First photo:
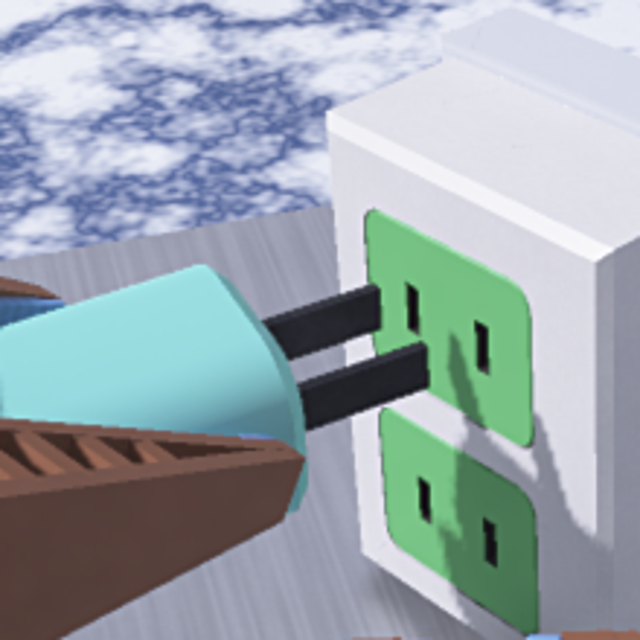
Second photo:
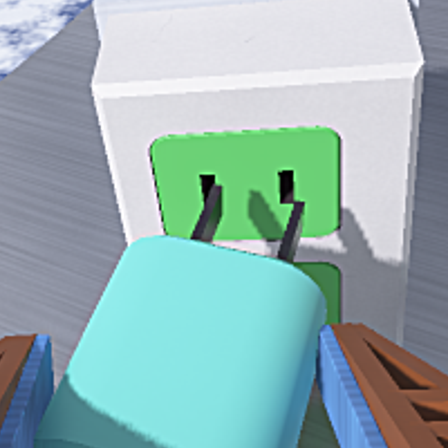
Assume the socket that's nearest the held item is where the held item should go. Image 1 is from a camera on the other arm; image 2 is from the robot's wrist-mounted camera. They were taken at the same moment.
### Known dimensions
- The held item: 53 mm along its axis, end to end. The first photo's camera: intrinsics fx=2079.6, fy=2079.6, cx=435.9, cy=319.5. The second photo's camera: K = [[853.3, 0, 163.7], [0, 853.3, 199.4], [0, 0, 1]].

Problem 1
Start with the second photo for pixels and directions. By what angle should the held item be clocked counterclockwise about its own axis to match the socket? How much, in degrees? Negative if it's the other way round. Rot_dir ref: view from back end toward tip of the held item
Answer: 5
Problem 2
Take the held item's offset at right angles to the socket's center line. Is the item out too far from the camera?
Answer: No
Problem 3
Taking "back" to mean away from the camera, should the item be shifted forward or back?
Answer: back
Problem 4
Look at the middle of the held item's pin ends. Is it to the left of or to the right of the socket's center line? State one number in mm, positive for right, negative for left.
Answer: 1.8
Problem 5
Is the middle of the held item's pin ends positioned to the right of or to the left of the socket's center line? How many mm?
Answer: 1.8 mm right
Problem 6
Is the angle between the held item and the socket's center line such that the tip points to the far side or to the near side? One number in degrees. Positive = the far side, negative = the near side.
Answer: -3
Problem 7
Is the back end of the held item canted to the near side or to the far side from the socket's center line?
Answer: far side
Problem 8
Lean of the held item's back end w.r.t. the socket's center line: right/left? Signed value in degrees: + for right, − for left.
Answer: -15
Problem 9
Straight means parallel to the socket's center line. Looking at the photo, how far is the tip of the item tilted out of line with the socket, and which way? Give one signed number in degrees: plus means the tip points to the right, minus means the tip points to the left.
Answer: 15°
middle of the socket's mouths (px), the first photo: (447, 328)
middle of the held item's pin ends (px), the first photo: (403, 334)
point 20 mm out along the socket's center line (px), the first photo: (320, 394)
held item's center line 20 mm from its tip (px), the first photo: (248, 387)
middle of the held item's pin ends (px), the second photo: (258, 205)
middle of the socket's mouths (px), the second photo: (247, 189)
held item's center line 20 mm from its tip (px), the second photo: (222, 304)
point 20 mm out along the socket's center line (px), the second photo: (246, 279)
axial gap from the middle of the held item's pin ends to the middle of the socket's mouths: 8.5 mm
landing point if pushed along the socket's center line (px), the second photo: (258, 170)
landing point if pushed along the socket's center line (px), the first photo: (456, 306)
